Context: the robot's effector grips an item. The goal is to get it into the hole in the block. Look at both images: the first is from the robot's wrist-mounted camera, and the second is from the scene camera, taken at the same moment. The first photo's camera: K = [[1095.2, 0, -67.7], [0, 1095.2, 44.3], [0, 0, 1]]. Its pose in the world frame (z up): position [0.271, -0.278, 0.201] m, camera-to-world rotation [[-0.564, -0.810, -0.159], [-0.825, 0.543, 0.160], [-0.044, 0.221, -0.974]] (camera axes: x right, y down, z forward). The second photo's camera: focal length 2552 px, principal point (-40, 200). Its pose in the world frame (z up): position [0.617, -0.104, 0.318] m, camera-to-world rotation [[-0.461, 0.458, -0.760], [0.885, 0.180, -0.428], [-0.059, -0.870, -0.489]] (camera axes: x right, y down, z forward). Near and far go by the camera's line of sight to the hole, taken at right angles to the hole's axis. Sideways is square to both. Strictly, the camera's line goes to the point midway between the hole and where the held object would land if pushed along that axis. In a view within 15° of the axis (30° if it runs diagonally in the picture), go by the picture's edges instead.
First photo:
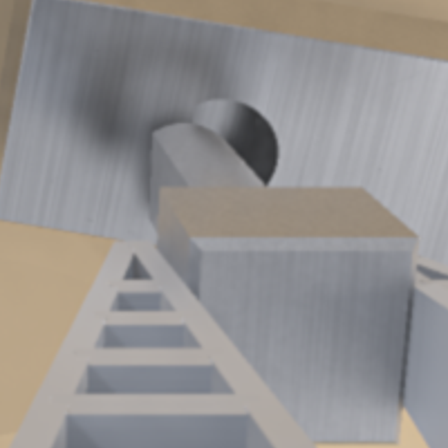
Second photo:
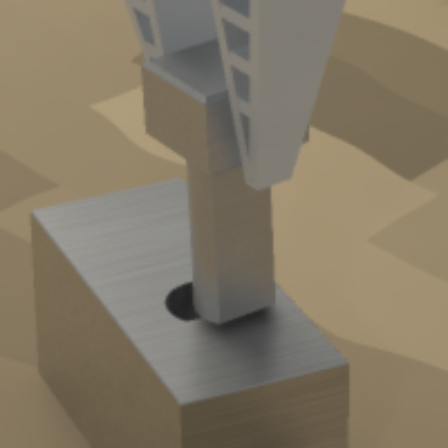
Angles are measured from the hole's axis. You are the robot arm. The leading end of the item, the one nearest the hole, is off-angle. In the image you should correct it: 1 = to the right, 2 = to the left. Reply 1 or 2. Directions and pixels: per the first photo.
1

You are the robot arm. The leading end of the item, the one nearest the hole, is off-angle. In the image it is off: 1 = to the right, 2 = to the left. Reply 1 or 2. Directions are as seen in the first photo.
2

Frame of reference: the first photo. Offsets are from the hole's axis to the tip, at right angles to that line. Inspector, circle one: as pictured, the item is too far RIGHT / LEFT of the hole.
Left

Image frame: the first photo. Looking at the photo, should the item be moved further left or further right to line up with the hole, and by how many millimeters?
Further right, 6.4 mm

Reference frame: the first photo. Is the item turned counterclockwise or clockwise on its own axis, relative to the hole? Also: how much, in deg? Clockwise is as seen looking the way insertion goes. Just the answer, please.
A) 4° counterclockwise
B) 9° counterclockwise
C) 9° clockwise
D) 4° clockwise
B

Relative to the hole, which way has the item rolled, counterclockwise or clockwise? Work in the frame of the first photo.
counterclockwise

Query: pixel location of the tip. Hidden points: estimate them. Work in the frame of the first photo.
(182, 176)

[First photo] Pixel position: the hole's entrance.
(220, 155)

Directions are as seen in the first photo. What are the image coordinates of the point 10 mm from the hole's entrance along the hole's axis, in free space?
(235, 177)

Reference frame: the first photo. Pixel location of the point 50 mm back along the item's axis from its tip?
(288, 330)

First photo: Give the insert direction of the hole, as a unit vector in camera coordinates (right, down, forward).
[0.04, -0.22, 0.97]

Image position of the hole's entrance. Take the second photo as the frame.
(207, 302)

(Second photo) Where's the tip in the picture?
(235, 304)

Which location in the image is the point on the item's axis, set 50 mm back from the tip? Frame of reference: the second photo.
(223, 80)

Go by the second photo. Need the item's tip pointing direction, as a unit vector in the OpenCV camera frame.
[0.09, 0.88, 0.46]

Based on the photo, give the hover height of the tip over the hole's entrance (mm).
1.4 mm

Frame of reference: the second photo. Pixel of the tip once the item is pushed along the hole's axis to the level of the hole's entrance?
(235, 310)

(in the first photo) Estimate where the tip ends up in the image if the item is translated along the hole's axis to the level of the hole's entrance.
(180, 172)

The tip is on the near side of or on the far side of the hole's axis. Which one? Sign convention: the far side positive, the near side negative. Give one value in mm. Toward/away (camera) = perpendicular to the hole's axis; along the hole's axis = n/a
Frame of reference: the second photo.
-3.3
